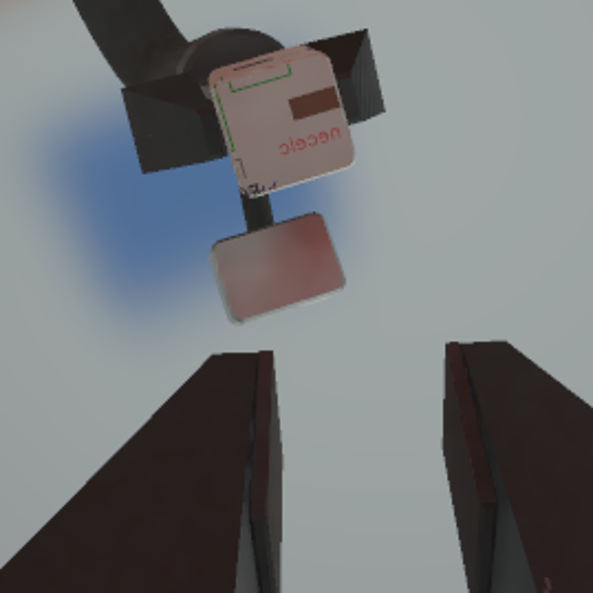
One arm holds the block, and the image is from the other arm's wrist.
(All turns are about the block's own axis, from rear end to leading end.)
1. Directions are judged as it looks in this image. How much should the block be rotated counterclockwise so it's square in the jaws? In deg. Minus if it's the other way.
-3
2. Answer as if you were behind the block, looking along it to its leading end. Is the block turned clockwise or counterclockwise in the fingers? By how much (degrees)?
Clockwise, 3°
